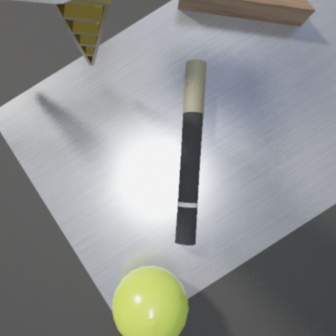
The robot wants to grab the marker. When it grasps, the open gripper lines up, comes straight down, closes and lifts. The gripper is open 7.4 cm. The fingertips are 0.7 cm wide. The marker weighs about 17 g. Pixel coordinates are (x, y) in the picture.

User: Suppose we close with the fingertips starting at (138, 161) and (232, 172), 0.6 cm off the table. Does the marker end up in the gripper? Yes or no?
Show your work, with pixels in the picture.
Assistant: Way in: clear.
The fingers overlap it by 1.0 cm from their tips.
Width at the pads: 1.5 cm
Once gripped, the pads press on it head-on.
Weight: about 17 g
Center of mass: (190, 152), 1.1 cm horizontally from the middle of where it's gripped
The pads can hold that.
Answer: Yes
